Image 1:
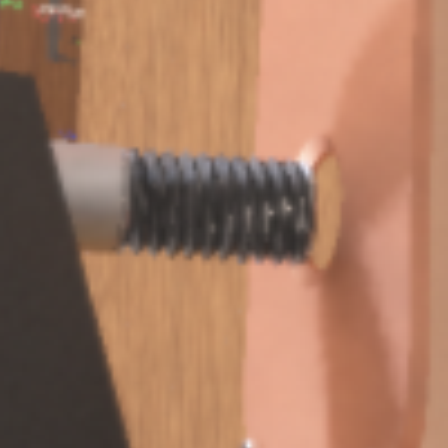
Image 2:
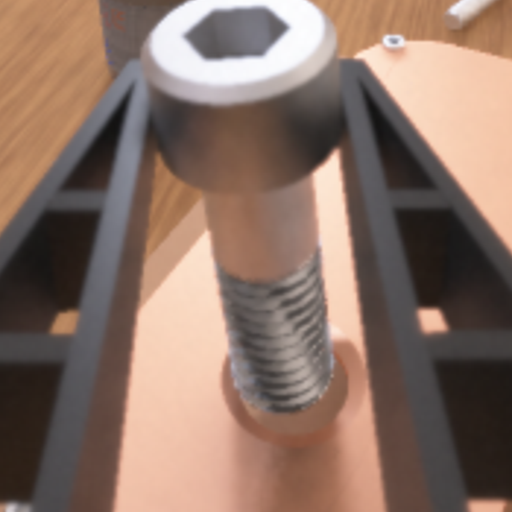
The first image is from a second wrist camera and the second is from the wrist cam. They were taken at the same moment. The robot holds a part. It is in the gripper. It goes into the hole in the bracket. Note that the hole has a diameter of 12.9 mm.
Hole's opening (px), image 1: (312, 210)
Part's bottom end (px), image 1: (303, 213)
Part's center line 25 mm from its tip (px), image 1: (76, 196)
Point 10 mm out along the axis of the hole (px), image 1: (222, 199)
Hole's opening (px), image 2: (293, 375)
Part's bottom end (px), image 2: (283, 370)
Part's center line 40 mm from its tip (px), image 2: (244, 86)
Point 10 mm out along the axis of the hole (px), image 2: (291, 313)
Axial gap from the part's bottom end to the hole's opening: 1 mm
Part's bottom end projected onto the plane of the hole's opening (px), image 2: (283, 373)
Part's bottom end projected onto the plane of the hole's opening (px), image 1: (308, 214)
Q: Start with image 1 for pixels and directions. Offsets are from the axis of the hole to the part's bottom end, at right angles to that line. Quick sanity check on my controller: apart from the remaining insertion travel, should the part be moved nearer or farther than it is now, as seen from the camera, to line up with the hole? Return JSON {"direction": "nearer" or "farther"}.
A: {"direction": "nearer"}
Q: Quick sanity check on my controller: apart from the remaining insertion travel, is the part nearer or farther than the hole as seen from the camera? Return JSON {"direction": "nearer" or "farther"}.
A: {"direction": "farther"}
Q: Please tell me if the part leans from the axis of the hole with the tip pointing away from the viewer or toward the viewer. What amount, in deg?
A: Toward, 2.9°
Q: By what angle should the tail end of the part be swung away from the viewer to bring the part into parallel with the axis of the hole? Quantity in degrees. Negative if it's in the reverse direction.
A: -2.9
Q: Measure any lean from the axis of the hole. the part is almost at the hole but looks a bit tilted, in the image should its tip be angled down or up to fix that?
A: its tip should be angled down.
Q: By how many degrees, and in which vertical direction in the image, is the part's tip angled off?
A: 2.7° up
